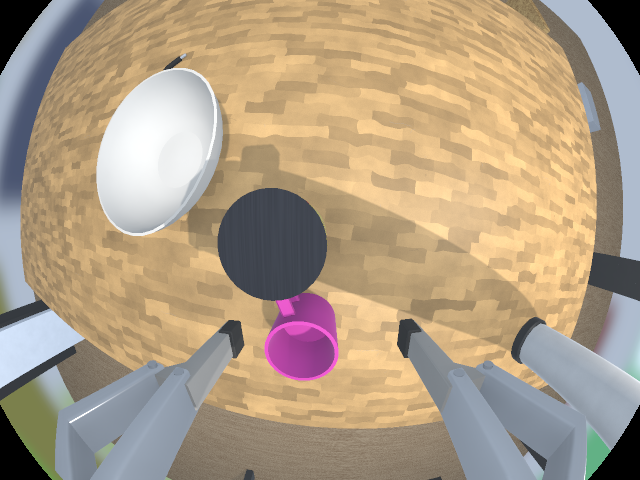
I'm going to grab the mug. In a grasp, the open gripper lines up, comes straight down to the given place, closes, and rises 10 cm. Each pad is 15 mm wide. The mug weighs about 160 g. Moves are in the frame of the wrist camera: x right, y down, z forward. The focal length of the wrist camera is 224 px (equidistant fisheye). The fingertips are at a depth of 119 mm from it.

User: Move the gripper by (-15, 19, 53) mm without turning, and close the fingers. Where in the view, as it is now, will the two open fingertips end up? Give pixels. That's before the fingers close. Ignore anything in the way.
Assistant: (247, 328) and (357, 329)

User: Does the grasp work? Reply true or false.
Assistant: false
